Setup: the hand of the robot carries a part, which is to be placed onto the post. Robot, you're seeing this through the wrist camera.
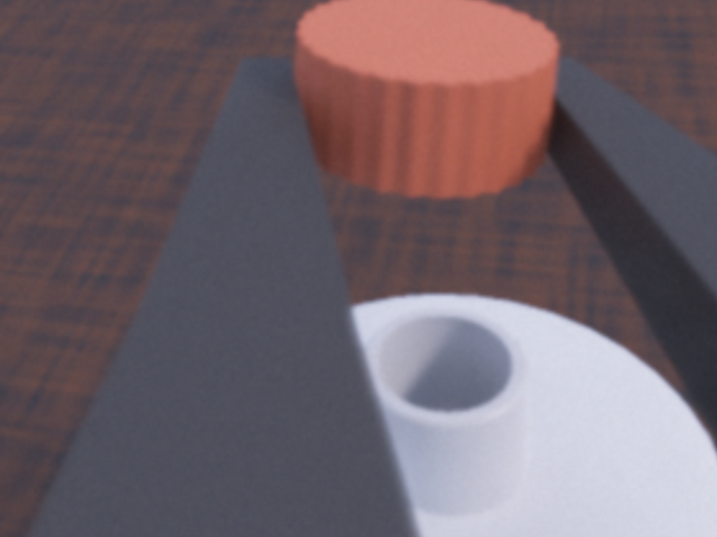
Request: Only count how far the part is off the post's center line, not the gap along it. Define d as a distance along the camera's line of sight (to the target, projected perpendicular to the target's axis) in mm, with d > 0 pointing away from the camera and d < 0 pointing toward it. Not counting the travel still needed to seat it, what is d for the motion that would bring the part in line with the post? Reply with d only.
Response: 5
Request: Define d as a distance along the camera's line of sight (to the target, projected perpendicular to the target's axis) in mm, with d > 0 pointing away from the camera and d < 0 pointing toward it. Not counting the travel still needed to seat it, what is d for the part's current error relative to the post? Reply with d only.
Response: -5
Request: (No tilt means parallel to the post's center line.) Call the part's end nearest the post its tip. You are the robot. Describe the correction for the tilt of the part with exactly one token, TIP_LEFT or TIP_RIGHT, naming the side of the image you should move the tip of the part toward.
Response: TIP_RIGHT
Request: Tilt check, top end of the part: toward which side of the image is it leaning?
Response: Right
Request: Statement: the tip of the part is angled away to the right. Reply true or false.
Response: false
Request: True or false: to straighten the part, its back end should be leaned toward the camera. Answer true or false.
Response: true
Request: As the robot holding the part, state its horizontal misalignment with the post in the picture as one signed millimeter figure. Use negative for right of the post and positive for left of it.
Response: +2 mm
